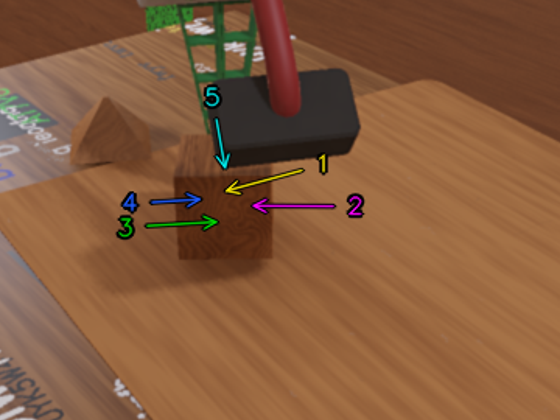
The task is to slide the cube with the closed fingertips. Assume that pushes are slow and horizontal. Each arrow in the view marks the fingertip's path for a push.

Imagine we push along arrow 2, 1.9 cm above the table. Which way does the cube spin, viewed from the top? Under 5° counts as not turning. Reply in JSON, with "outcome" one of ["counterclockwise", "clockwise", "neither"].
{"outcome": "neither"}
